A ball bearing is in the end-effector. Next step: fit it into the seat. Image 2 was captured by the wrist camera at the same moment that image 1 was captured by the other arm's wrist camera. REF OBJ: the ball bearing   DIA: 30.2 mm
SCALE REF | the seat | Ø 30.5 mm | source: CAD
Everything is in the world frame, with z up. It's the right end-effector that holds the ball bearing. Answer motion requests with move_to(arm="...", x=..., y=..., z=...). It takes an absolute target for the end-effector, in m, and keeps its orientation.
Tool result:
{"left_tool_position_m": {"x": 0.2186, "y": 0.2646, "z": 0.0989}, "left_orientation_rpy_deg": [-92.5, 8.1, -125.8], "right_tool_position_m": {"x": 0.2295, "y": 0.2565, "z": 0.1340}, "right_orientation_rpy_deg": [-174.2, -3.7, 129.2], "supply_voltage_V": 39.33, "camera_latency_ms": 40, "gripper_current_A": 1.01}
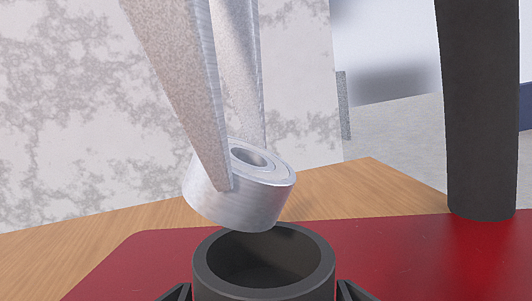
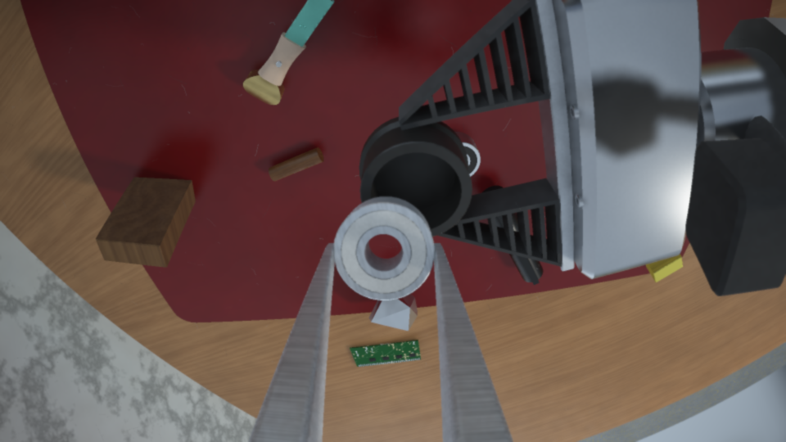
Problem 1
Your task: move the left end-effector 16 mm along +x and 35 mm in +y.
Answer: move_to(arm="left", x=0.2346, y=0.2996, z=0.0989)
